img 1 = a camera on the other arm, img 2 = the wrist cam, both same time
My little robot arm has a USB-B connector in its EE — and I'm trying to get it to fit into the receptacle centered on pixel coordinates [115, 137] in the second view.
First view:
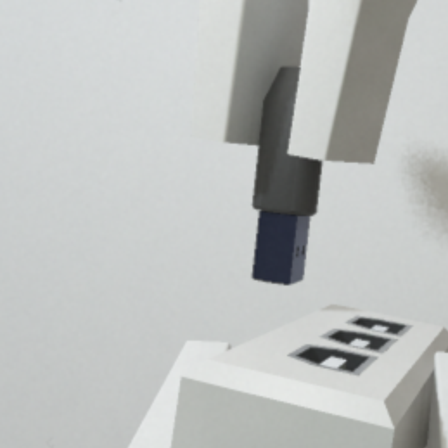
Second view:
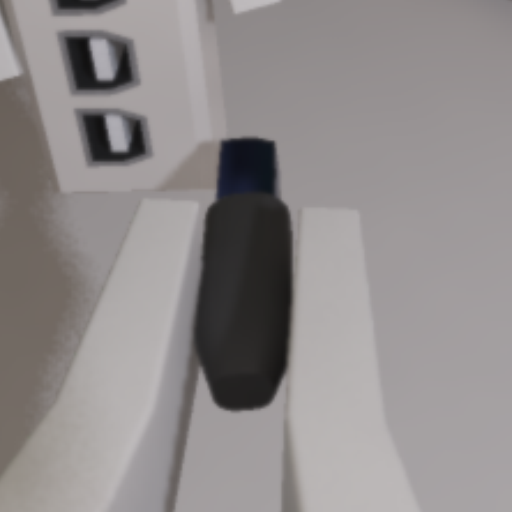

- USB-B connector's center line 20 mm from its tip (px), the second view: x=247, y=269
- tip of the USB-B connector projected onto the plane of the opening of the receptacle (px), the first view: x=273, y=301
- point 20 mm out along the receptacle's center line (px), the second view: x=83, y=242

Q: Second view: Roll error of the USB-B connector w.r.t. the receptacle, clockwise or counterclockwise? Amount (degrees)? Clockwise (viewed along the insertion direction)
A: 4° counterclockwise
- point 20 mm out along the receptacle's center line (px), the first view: x=397, y=206
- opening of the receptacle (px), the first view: x=378, y=325
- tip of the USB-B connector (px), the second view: x=251, y=158
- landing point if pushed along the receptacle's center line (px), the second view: x=253, y=140
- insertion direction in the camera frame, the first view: [-0.16, 0.99, 0.05]

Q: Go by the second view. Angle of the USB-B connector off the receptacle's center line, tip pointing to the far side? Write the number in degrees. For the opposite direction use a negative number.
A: 1
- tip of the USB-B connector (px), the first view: x=276, y=280
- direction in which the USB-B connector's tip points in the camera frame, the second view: [-0.04, -0.55, 0.84]

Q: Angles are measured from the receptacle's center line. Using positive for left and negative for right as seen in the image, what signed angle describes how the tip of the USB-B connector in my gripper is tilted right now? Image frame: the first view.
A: -2°

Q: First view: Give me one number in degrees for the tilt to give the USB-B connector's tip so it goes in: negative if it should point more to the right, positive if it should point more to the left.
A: +2°
